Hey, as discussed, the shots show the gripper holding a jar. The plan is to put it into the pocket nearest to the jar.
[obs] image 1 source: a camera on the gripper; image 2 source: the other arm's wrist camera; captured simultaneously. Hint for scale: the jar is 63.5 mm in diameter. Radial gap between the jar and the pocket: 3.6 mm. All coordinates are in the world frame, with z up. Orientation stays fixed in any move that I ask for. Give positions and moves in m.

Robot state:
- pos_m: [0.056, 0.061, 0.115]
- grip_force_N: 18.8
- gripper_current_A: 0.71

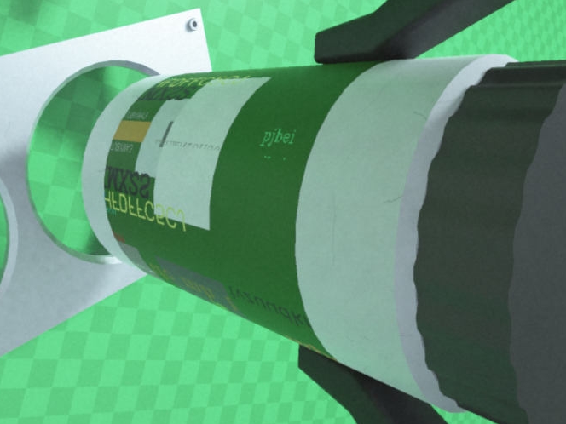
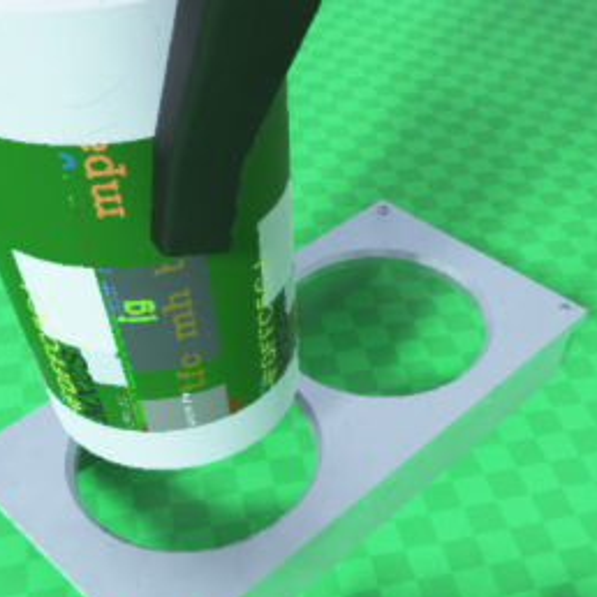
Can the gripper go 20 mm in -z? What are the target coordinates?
[0.056, 0.061, 0.095]
